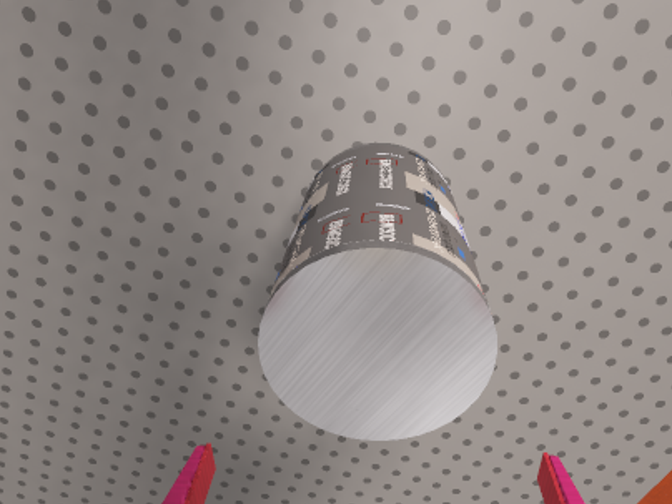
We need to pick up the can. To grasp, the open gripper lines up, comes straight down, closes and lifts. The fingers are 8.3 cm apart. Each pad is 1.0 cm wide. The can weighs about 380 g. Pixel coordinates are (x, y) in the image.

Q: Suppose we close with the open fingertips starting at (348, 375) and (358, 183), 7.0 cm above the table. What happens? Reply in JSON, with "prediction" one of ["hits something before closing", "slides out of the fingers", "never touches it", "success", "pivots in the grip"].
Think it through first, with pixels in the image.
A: Way in: clear.
The fingers overlap it by 4.0 cm from their tips.
Width at the pads: 7.2 cm
Once gripped, the pads press on it about 10° from head-on.
Weight: about 380 g
Center of mass: (377, 271), 0.9 cm horizontally from the middle of where it's gripped
The pads can hold that.
Answer: {"prediction": "success"}
